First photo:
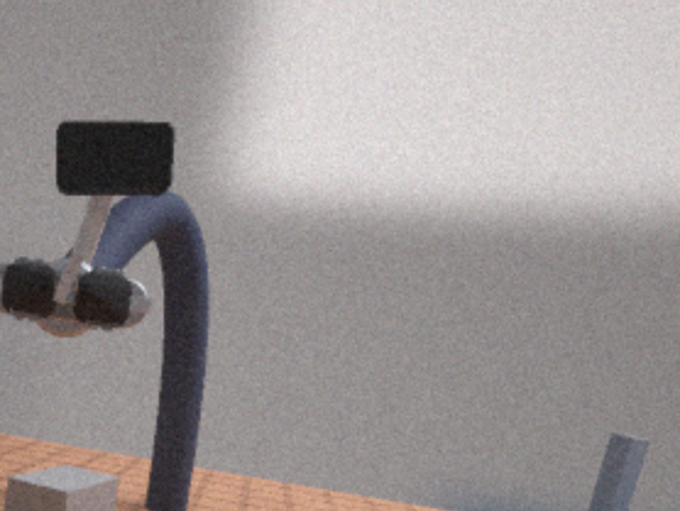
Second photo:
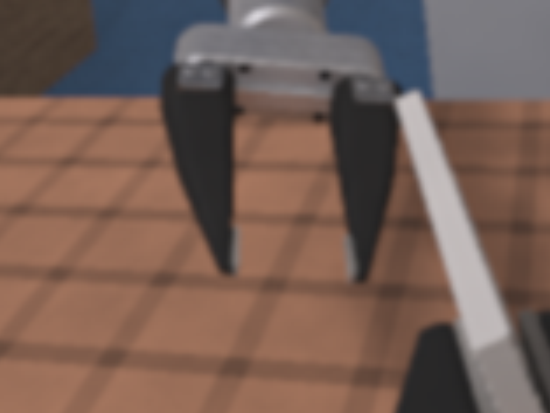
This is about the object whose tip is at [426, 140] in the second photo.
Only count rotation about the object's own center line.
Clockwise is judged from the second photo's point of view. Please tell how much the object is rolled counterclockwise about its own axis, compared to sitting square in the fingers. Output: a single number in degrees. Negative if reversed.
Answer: 16.9
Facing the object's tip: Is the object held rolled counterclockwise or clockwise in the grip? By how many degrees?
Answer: 16.9° clockwise
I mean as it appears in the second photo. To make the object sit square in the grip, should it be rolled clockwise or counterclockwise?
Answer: clockwise
